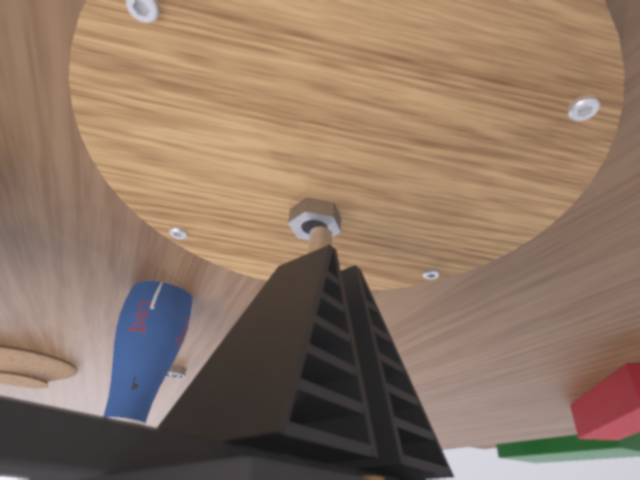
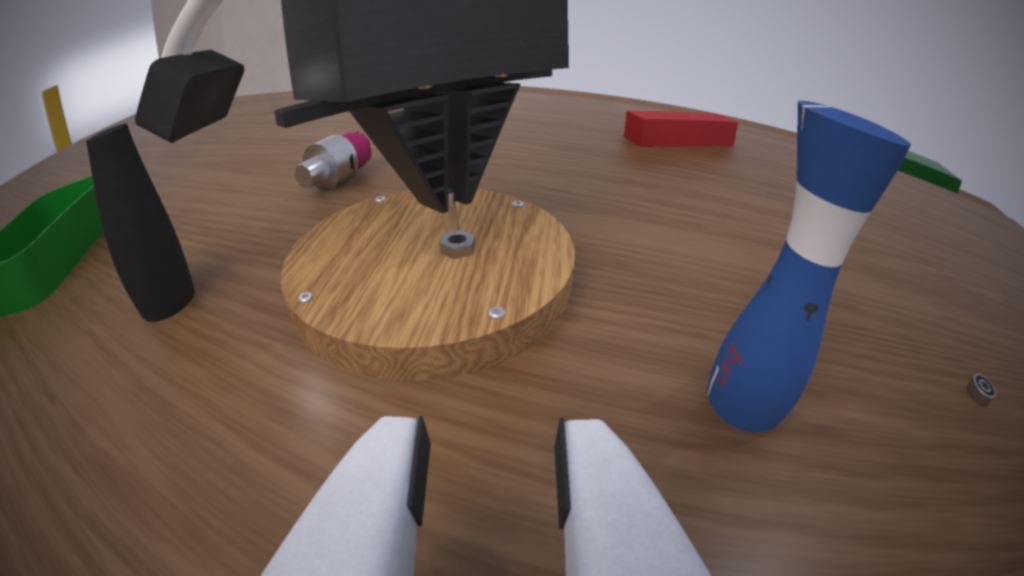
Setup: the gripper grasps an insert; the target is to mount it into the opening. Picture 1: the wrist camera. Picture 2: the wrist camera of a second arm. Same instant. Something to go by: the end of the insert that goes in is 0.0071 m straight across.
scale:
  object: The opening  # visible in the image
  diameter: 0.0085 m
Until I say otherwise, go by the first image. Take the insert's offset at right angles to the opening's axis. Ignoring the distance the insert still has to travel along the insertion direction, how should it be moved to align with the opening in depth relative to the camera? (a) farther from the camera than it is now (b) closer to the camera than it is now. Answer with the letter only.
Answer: a
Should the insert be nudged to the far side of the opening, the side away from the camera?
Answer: Yes
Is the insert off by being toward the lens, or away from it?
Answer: Toward the lens, 2 mm.
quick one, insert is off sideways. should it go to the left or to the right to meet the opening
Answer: to the left
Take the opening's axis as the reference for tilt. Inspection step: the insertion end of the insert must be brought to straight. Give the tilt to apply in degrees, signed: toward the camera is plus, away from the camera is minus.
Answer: 6°
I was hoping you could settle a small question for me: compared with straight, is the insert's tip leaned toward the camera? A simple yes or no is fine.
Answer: No
